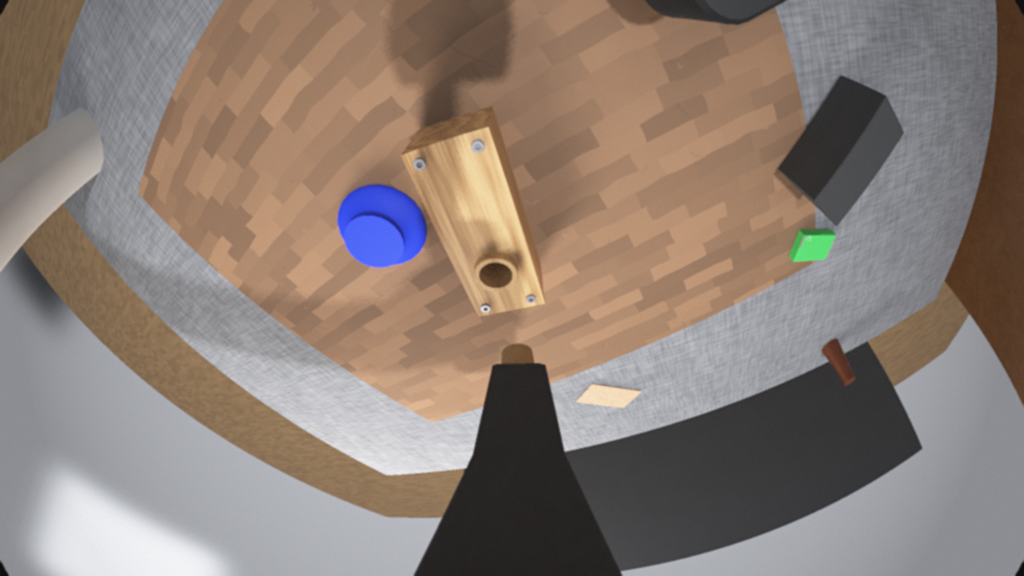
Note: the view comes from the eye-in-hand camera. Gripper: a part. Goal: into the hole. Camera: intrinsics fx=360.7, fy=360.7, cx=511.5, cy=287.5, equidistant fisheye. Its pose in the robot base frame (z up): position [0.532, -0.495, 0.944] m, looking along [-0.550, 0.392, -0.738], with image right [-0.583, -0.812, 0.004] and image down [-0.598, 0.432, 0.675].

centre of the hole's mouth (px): (495, 275)
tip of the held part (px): (517, 353)
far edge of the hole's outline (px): (495, 288)
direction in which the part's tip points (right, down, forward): [-0.04, -0.68, 0.73]
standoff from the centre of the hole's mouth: 30.1 mm
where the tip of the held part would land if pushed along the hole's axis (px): (516, 299)
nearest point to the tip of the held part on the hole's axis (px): (493, 329)
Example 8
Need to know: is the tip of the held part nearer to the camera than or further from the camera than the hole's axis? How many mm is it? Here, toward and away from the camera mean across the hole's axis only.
further, 14.0 mm
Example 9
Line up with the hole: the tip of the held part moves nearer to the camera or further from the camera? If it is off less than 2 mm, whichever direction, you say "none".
nearer
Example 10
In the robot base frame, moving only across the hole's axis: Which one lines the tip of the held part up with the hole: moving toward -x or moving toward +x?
+x
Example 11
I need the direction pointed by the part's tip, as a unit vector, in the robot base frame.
[0.03, 0.02, -1.00]
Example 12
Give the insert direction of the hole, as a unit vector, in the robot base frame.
[0.00, 0.00, -1.00]
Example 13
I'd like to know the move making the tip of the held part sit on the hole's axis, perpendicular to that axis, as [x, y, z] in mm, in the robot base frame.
[16.7, -1.2, 0.0]
